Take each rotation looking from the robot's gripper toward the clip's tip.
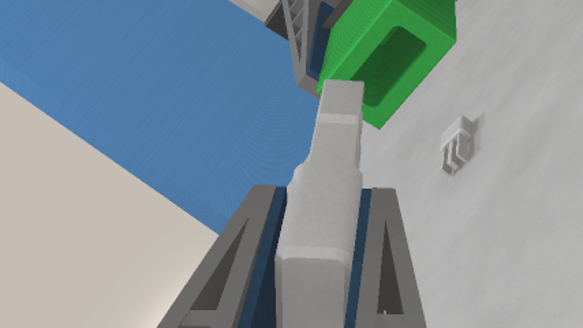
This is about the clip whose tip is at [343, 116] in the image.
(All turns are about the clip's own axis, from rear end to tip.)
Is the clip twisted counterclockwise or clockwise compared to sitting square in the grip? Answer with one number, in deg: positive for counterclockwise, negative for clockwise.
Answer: -2.8
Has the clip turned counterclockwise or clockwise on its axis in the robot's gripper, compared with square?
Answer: clockwise
